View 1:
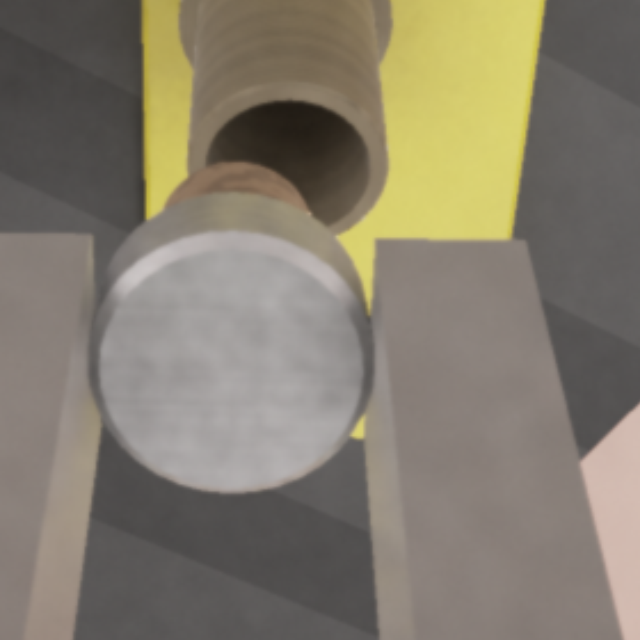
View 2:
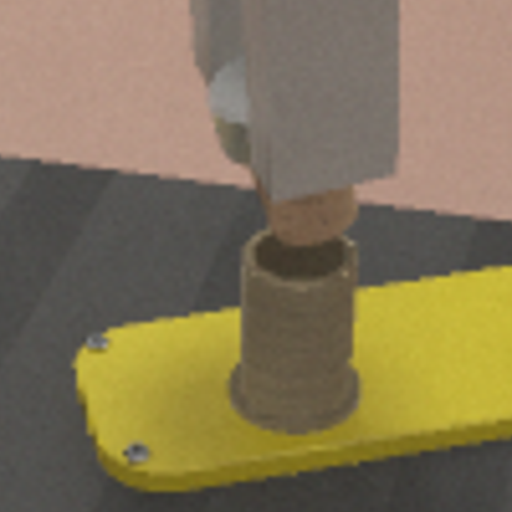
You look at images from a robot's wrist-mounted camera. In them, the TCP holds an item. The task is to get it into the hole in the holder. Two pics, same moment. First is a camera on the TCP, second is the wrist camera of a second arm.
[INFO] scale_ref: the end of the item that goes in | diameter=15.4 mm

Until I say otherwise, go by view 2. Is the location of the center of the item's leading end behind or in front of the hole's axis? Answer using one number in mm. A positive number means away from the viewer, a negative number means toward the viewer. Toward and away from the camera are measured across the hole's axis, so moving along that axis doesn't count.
-4
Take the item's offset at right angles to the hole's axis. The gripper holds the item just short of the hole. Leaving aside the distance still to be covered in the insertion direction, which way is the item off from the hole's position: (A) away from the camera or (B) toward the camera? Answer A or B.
B
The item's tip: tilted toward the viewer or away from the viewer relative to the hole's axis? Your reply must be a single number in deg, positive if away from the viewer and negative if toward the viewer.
5
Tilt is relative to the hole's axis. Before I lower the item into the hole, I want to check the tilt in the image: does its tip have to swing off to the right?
No
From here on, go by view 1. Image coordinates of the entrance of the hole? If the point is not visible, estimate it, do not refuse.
(287, 169)
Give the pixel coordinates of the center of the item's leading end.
(234, 235)
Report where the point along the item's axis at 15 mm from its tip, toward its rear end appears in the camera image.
(232, 304)
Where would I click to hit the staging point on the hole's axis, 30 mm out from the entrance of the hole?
(291, 387)
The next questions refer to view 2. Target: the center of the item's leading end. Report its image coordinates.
(314, 217)
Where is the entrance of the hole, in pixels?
(300, 253)
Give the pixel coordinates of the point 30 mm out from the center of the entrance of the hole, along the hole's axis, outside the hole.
(307, 89)
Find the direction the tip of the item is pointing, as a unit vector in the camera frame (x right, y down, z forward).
[0.32, 0.66, 0.68]
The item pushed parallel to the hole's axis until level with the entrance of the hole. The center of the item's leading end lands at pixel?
(311, 268)
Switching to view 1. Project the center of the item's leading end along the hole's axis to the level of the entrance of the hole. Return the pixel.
(236, 173)
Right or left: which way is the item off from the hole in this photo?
It's off to the left.
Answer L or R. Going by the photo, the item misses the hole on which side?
L
